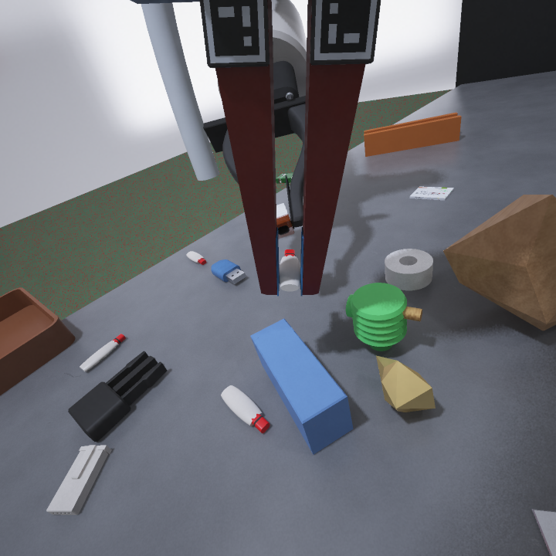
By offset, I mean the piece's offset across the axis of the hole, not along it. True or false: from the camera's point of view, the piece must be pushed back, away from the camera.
False

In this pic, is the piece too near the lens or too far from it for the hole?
Too far

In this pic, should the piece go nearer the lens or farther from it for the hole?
Nearer

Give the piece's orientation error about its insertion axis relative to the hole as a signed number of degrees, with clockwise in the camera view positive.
17°

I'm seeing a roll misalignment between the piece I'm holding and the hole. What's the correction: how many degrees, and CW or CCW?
17° CCW

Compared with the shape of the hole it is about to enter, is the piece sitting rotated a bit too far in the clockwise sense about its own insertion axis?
Yes

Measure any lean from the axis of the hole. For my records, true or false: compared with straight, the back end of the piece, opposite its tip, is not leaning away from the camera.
True

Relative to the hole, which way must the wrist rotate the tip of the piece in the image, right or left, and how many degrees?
Left, 8 degrees
